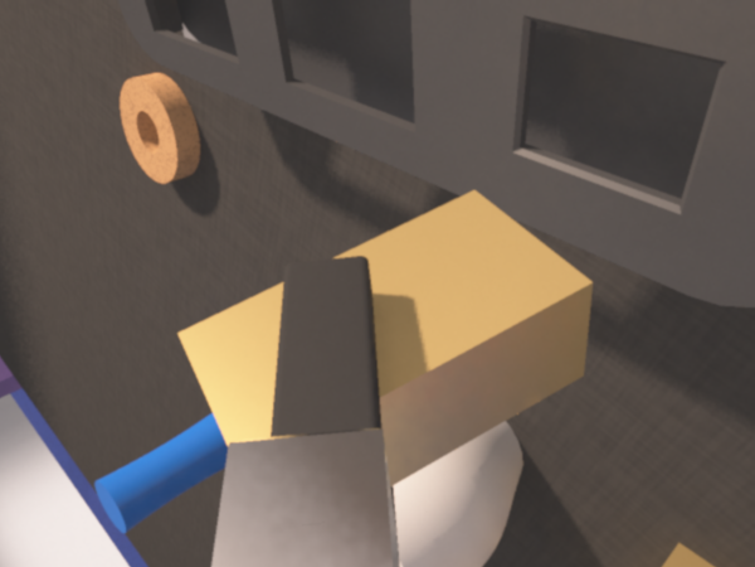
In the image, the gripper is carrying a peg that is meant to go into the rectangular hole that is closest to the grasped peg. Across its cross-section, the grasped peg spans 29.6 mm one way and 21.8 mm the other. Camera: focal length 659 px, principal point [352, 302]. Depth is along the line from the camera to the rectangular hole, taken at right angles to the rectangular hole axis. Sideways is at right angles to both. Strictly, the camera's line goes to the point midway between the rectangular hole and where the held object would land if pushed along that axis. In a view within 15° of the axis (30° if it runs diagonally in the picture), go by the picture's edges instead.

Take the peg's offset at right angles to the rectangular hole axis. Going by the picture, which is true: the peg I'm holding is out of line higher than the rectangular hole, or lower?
lower
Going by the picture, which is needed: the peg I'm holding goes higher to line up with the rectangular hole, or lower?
higher
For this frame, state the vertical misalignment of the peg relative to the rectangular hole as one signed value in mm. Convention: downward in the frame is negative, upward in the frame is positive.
-14 mm
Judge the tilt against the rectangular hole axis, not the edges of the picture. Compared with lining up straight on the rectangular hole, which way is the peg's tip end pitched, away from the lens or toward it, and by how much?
Toward the lens, 15°
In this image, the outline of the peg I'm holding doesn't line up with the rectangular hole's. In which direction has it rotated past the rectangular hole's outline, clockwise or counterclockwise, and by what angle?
Counterclockwise, 2°.
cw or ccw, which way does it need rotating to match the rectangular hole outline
cw
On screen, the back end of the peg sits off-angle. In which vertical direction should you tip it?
Down
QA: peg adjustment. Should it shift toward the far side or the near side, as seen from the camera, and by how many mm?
Near side, 11 mm
